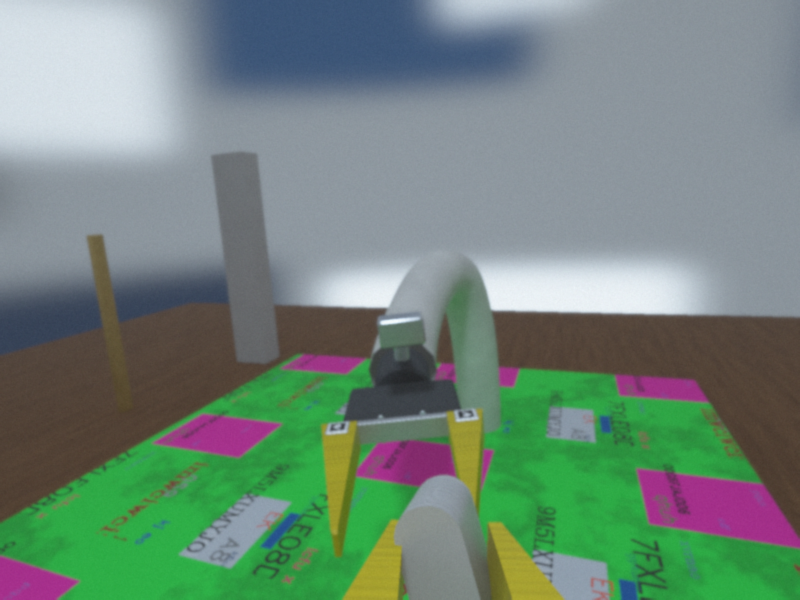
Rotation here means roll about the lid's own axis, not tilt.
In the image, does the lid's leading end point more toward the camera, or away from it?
Away
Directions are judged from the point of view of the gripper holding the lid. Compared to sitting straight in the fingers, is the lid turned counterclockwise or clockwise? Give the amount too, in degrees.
Counterclockwise, 17°
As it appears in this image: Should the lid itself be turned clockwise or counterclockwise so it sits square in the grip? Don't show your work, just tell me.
Clockwise
